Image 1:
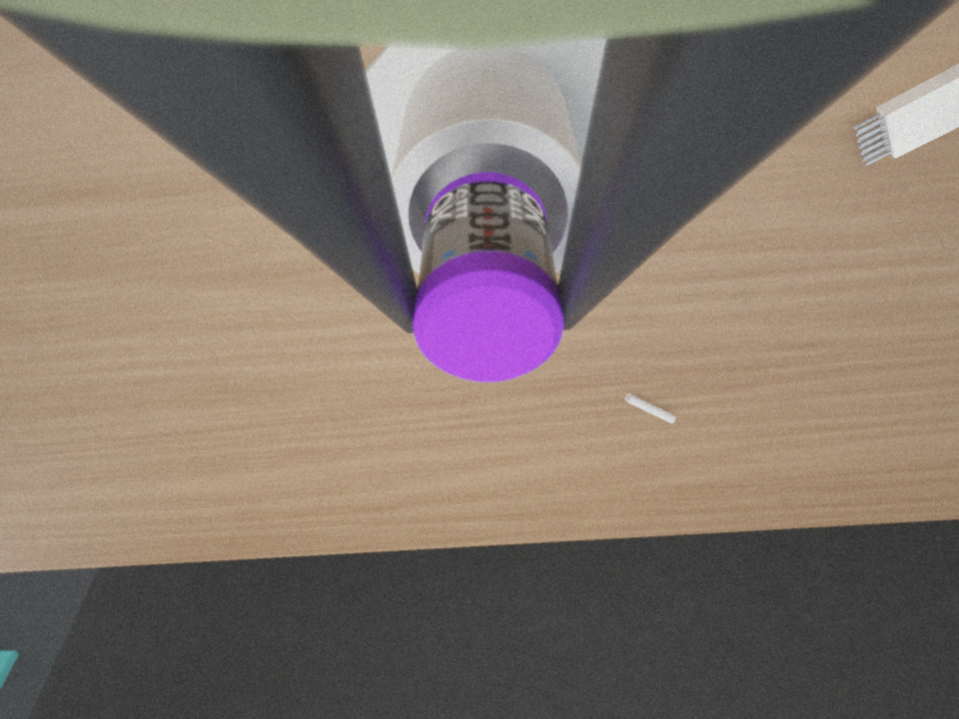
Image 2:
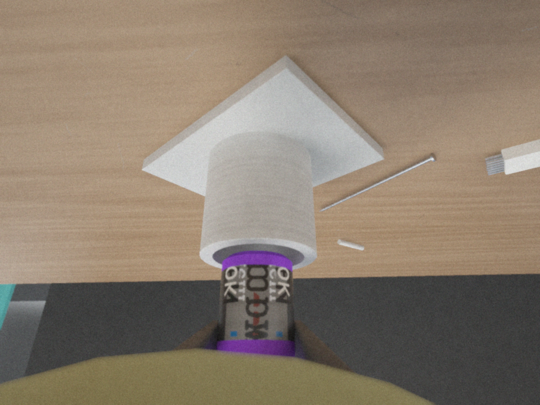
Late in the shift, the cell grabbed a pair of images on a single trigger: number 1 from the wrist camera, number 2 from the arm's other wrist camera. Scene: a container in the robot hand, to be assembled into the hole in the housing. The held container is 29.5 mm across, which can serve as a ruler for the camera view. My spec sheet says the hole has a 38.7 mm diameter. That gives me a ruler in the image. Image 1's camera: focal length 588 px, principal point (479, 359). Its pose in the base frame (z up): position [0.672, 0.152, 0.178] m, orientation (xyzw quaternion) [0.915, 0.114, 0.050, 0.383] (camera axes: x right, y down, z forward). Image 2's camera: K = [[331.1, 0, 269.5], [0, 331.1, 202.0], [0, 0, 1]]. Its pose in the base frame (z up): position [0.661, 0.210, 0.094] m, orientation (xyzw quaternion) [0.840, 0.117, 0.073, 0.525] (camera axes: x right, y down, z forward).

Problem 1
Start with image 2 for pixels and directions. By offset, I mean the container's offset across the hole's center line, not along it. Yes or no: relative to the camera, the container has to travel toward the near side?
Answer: Yes
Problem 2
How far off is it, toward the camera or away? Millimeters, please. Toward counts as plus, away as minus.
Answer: -1.2 mm
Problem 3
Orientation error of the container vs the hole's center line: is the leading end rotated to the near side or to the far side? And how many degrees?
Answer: 0°
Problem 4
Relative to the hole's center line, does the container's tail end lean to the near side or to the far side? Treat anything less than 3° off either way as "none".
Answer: none
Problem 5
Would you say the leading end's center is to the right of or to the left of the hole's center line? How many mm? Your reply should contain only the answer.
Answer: Left, 0.4 mm
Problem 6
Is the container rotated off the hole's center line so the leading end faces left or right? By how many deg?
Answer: 0°
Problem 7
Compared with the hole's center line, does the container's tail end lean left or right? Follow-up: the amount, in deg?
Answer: 0°
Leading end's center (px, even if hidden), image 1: (486, 224)
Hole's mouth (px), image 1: (488, 219)
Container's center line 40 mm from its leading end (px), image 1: (488, 336)
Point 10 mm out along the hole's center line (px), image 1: (488, 243)
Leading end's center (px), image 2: (257, 259)
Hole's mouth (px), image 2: (258, 258)
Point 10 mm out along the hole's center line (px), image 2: (258, 282)
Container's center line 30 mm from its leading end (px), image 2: (256, 335)
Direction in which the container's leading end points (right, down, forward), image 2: [0.00, -0.90, 0.44]
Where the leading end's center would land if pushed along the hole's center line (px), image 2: (257, 259)
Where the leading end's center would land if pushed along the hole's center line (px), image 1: (486, 224)
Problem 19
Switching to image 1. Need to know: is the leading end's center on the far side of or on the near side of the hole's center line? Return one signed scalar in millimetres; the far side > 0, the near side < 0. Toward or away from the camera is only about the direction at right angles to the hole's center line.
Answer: 1.2
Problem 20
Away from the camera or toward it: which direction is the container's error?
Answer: Away from the camera.
